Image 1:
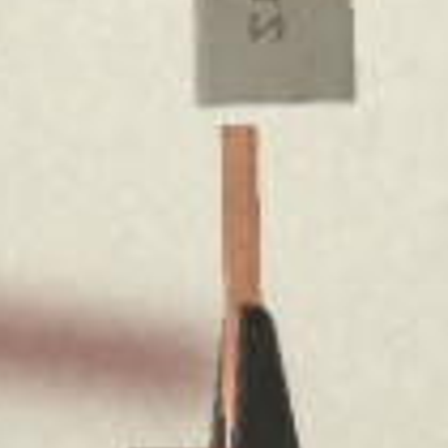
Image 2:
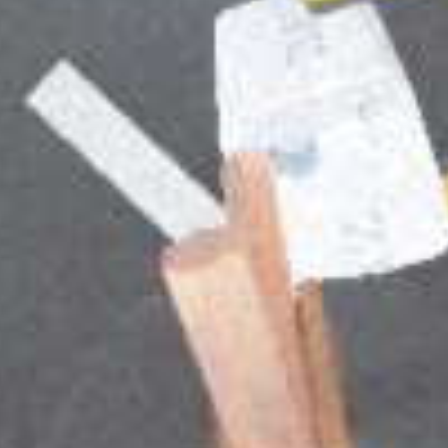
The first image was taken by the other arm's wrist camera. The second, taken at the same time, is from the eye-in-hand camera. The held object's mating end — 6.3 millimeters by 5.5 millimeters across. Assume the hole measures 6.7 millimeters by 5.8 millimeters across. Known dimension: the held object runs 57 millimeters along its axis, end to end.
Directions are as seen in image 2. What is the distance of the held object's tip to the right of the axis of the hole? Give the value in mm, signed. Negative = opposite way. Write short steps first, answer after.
Tip at (248, 168), hole at (295, 155)
Gap along the axis ≈ 2.8 mm
Pushed straight in, it lands at (247, 157)
Its miss has a component of 48.4 px to the left
Scale that way ≈ 8.52 px/mm
Offset = 48.4 / 8.52 = 5.7 mm
=> -5.7
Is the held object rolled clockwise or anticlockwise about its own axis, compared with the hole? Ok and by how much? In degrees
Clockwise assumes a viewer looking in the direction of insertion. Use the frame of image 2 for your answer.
Anticlockwise, 1 deg
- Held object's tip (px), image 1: (239, 125)
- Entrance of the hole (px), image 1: (245, 107)
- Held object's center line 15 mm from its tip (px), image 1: (240, 217)
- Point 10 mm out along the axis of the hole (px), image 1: (246, 170)
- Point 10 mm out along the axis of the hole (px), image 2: (302, 192)
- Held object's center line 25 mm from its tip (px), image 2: (261, 276)
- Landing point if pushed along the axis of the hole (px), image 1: (238, 108)
